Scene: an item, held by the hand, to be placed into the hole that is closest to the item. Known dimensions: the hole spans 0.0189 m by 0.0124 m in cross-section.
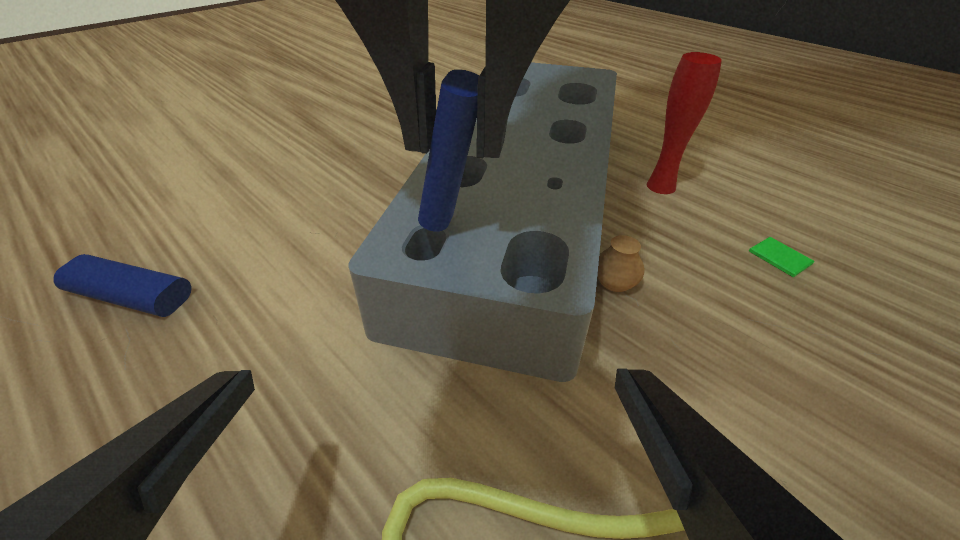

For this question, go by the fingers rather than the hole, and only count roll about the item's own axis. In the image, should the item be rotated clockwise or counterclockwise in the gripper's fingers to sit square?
counterclockwise
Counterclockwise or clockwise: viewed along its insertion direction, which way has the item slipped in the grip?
It has slipped clockwise in the grip.
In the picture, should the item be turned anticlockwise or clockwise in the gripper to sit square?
anticlockwise
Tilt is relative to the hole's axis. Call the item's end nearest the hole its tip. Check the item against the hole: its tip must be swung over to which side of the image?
Right
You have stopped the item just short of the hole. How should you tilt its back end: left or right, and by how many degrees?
Left, 12°
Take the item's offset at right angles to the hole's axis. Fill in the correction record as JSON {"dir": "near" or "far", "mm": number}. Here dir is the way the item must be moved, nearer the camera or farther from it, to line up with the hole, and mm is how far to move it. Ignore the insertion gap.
{"dir": "near", "mm": 8}
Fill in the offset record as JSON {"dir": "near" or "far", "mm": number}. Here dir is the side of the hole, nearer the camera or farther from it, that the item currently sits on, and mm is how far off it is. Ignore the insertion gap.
{"dir": "far", "mm": 8}
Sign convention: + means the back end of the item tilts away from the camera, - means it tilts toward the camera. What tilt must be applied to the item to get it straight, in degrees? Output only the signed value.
+5
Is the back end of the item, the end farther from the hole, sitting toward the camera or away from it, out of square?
Toward the camera
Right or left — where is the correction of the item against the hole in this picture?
Left
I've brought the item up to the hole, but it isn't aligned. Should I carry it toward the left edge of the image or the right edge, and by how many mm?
The left edge, 4 mm
